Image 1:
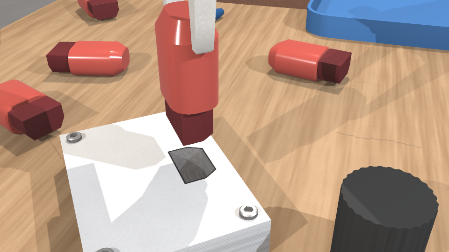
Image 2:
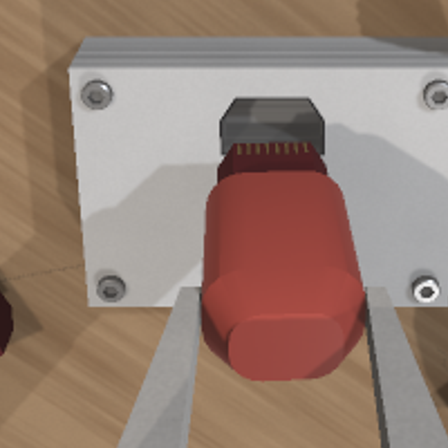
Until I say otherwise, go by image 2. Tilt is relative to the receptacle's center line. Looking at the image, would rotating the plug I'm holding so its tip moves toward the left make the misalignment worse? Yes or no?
Yes

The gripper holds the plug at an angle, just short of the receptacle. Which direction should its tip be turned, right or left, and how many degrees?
Right, 3 degrees

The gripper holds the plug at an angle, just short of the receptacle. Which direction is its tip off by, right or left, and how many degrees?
Left, 3 degrees
